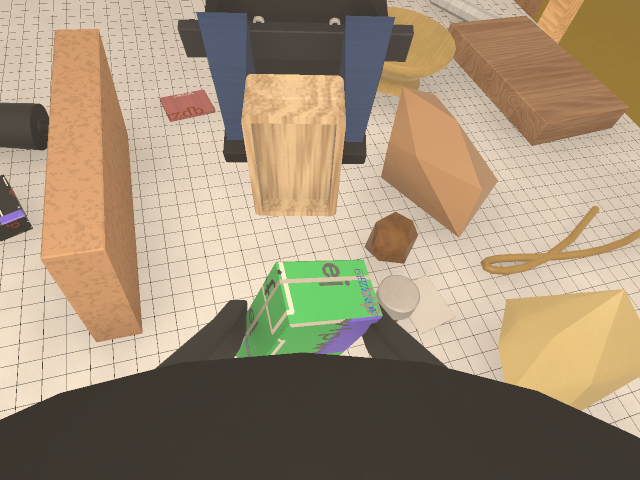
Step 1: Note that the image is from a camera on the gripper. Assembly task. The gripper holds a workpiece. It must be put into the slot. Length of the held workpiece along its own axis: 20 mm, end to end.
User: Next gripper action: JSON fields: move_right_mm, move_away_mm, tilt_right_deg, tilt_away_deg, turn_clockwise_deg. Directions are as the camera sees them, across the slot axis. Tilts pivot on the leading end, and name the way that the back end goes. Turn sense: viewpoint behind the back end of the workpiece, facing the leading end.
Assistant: {"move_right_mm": 0.0, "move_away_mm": 0.1, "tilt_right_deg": -14, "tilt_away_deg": 0, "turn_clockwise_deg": -20}
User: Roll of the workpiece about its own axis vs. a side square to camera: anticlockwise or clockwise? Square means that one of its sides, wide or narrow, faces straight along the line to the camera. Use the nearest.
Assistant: Clockwise
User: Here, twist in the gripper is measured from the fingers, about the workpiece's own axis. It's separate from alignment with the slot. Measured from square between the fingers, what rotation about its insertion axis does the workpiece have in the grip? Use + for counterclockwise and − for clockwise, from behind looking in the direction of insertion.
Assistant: -20.3°
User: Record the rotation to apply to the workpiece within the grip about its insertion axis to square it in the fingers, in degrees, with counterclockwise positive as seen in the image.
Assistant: +20.3°
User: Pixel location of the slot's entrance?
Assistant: (295, 173)
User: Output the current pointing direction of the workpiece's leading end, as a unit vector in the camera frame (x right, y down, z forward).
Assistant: [-0.25, -0.83, 0.49]
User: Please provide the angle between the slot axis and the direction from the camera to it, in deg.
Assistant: 50.4°
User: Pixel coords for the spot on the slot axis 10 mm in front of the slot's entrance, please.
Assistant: (294, 193)
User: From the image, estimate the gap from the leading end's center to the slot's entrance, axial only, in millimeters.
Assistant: 56.2 mm
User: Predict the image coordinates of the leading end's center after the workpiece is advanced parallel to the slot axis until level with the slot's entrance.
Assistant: (295, 173)
